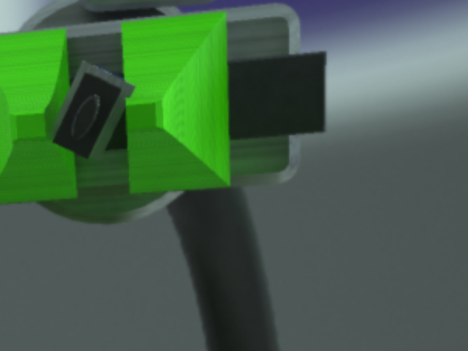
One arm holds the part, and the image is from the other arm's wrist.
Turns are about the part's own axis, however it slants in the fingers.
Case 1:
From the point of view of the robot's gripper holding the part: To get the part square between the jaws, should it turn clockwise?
Yes

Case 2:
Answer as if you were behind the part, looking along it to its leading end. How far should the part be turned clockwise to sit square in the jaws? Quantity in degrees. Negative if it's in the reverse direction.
30

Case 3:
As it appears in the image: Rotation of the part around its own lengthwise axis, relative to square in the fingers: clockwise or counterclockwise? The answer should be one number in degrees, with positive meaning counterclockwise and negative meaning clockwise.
-30

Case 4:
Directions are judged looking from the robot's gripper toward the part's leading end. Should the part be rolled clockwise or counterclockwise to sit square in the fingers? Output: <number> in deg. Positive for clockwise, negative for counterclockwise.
30
